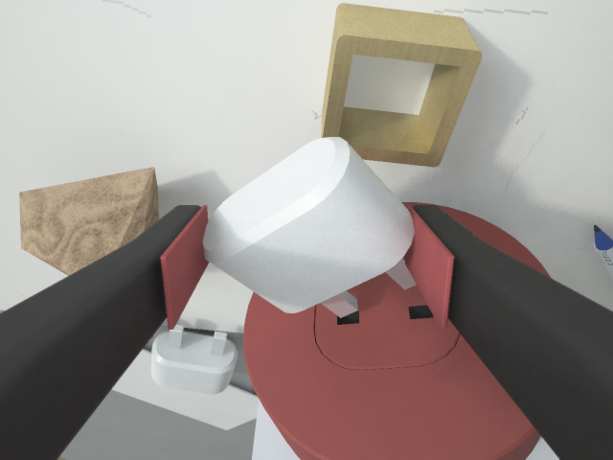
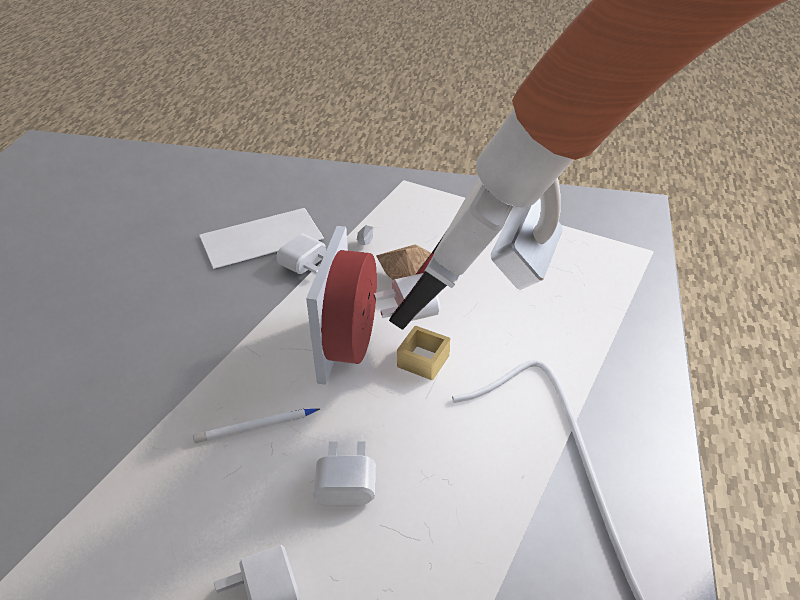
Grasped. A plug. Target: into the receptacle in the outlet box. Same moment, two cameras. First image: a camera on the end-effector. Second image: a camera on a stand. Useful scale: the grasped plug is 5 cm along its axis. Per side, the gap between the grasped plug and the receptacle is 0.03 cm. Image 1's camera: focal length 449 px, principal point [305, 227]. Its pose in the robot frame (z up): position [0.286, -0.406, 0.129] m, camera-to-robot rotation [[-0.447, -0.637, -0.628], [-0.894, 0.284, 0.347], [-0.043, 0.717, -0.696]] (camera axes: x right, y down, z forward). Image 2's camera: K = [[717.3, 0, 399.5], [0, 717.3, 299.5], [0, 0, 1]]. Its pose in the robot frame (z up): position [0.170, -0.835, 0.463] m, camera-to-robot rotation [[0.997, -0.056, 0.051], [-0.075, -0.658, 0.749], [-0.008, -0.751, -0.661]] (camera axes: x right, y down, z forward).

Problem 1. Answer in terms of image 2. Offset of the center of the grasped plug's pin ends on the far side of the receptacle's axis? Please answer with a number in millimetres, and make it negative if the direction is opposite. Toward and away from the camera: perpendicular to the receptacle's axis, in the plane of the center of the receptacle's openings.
0.0
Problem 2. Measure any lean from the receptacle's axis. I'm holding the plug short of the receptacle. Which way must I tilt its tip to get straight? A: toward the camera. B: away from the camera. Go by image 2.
B
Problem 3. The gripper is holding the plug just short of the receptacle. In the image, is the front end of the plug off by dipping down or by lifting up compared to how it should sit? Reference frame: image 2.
down
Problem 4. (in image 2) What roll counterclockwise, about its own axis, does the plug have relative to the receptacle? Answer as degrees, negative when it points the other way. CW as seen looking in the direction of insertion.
3
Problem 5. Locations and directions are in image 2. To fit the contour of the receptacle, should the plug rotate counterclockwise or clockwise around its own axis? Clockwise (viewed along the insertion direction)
Clockwise
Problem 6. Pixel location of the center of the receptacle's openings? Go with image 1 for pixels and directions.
[383, 314]
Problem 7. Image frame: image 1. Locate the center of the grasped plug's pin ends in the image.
[380, 295]
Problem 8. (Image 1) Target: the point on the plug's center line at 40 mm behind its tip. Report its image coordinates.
[291, 219]
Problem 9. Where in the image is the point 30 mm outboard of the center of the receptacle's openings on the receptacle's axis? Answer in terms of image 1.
[374, 250]
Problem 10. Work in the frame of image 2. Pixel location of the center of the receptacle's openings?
[366, 304]
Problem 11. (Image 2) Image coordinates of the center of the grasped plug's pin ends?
[377, 305]
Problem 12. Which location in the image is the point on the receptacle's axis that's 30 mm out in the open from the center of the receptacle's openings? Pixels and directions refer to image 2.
[400, 308]
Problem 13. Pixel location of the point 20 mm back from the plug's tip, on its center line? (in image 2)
[400, 300]
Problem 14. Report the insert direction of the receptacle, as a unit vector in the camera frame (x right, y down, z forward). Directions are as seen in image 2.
[-0.98, -0.11, 0.14]
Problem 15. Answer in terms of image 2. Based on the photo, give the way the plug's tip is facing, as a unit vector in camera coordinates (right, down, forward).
[-0.96, 0.22, -0.20]
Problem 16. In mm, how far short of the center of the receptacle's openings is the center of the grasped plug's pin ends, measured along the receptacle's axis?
10.2 mm
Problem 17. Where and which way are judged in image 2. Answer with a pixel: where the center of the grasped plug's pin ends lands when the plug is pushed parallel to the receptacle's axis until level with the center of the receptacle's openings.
[366, 304]
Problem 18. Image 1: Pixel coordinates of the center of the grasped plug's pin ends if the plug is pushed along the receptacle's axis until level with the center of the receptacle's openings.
[383, 314]
